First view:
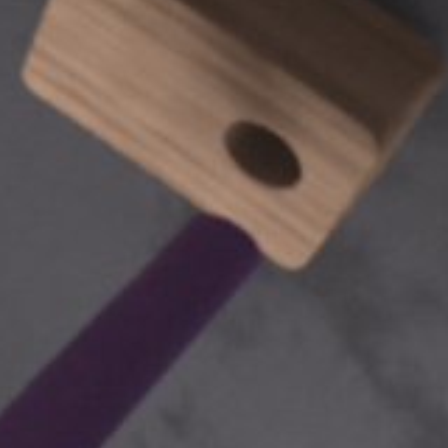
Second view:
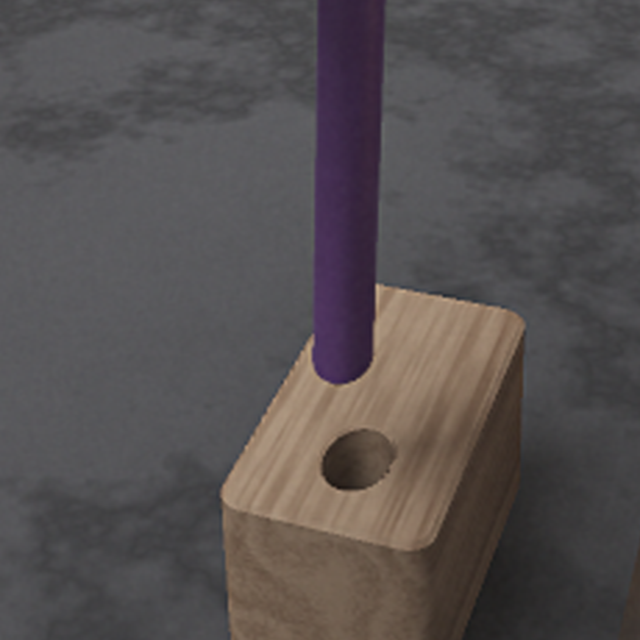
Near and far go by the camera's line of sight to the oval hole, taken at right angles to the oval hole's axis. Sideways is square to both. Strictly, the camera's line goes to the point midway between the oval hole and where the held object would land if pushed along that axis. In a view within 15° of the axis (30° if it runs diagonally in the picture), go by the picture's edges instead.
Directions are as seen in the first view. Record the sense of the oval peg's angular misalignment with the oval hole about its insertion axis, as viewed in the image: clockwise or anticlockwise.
anticlockwise
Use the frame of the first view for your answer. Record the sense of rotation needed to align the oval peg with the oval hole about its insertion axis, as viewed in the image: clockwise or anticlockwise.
clockwise
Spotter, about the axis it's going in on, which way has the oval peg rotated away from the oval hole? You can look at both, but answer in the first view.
Counterclockwise
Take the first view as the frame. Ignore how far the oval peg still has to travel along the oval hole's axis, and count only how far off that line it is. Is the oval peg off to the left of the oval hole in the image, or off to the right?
It's off to the right.
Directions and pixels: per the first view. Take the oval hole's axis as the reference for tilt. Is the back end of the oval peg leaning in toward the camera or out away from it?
toward
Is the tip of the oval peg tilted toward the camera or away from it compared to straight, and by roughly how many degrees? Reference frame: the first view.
Away from the camera, 2°
